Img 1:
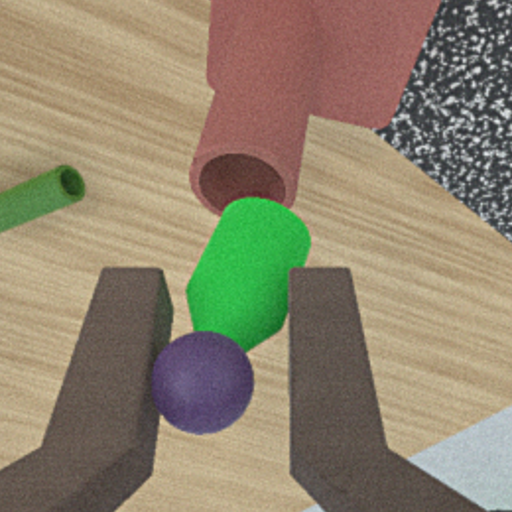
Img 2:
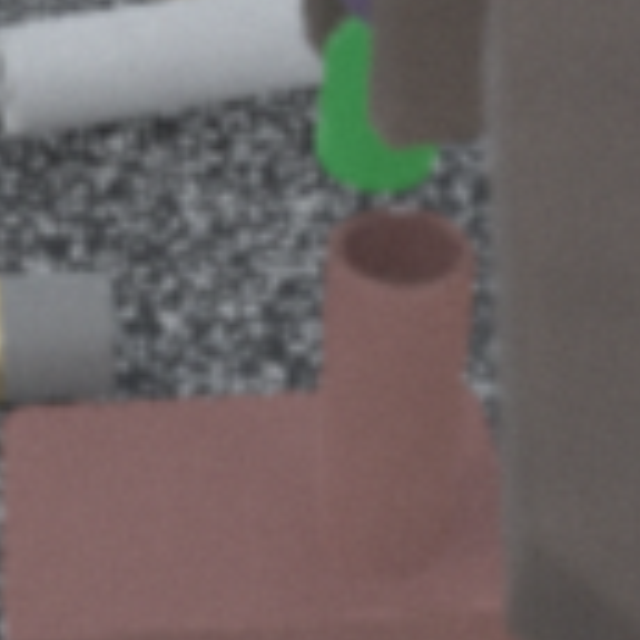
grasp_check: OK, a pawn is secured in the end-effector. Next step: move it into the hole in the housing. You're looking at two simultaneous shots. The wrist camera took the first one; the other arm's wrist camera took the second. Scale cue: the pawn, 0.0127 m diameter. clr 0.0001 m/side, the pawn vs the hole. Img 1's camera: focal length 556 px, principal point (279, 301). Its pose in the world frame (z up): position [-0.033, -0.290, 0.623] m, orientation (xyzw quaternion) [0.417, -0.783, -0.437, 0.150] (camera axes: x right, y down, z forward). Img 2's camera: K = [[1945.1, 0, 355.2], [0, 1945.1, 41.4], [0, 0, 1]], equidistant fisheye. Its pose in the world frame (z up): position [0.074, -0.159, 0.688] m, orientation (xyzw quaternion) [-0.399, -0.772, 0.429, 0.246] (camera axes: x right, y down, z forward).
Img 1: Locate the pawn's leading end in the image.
(266, 231)
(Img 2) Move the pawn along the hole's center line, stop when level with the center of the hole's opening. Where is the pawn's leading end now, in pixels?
(372, 224)
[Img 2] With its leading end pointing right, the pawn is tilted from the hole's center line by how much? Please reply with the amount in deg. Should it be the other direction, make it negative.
-2.6
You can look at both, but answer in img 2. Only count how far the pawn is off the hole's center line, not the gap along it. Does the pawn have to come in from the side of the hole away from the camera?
Yes
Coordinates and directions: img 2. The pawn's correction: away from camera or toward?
Toward the camera.
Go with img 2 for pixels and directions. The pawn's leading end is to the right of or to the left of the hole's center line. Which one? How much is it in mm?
left, 3.2 mm
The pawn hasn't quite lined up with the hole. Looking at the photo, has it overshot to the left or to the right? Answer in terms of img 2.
It has overshot to the left.
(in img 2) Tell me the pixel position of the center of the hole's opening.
(401, 249)
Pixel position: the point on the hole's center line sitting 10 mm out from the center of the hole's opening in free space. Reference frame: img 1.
(229, 238)
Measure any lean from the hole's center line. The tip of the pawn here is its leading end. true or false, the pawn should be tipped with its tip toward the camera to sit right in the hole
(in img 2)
true
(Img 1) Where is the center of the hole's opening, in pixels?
(242, 188)
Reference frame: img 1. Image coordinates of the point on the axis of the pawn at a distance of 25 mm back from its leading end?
(198, 392)
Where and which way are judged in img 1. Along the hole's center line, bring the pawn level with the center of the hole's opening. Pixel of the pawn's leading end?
(276, 183)
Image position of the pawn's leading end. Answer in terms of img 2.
(376, 153)
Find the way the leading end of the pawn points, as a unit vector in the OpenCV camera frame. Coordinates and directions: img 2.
[-0.08, 0.77, 0.64]
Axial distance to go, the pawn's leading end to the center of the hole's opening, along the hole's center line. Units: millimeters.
9.4 mm
